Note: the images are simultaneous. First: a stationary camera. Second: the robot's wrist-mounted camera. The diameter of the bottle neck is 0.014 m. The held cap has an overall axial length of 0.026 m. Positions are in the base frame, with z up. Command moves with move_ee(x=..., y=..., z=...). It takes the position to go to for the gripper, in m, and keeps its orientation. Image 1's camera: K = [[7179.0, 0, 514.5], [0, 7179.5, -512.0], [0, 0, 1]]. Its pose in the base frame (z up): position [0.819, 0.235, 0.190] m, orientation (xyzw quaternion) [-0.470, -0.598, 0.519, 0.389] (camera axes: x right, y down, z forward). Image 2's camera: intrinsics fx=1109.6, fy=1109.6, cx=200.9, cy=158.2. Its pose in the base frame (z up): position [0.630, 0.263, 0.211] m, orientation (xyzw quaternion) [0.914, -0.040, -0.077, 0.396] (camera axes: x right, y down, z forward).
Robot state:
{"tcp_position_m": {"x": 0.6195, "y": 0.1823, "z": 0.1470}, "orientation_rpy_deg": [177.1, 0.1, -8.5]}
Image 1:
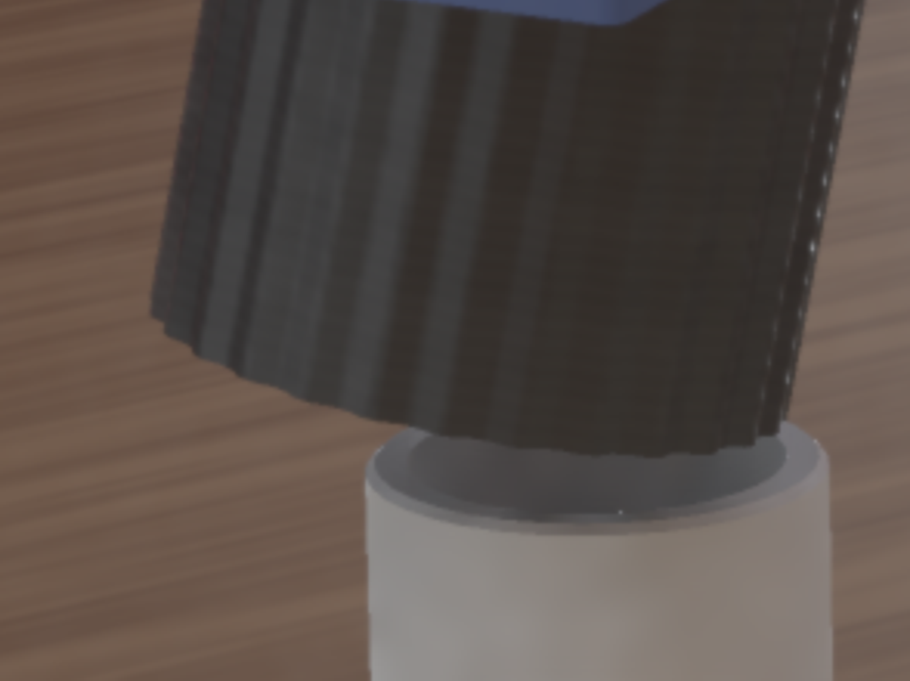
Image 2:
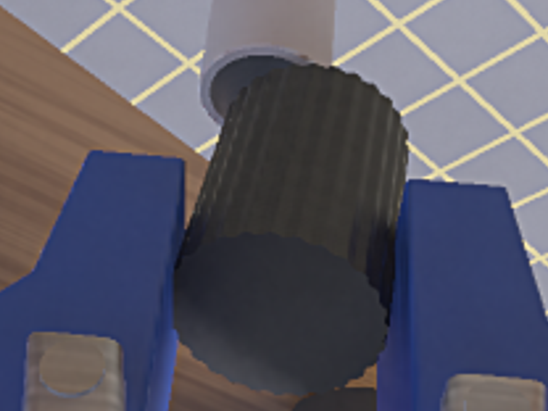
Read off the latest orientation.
[177.1, 0.1, -8.5]

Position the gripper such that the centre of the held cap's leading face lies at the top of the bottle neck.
move_ee(x=0.6142, y=0.1848, z=0.1425)
